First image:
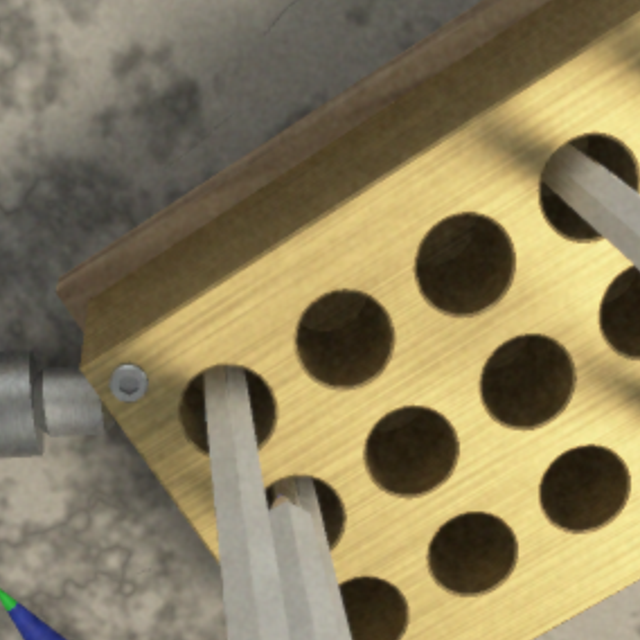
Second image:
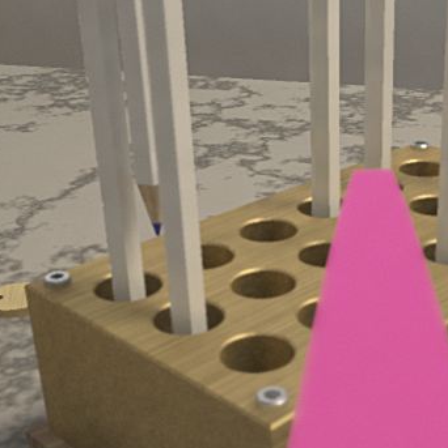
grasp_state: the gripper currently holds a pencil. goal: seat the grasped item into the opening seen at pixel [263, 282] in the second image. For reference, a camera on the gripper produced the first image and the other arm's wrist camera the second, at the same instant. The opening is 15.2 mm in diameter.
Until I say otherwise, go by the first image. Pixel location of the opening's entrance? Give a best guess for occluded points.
(411, 452)
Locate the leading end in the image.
(280, 496)
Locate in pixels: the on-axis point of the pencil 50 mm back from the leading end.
(308, 634)
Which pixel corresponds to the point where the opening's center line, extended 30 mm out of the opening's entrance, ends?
(440, 523)
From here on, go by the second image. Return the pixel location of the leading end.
(157, 235)
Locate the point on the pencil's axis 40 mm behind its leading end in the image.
(139, 50)
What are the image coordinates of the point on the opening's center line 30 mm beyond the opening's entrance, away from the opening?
(257, 160)
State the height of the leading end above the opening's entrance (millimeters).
15 mm
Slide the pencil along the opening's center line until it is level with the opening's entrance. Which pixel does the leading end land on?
(164, 297)
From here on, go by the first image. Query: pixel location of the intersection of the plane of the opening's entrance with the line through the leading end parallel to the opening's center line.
(273, 461)
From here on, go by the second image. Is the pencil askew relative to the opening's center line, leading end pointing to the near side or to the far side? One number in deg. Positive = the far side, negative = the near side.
-1
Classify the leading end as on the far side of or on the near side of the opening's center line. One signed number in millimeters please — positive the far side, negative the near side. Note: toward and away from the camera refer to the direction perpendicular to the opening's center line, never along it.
-4
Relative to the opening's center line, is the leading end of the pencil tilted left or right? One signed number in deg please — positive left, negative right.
0
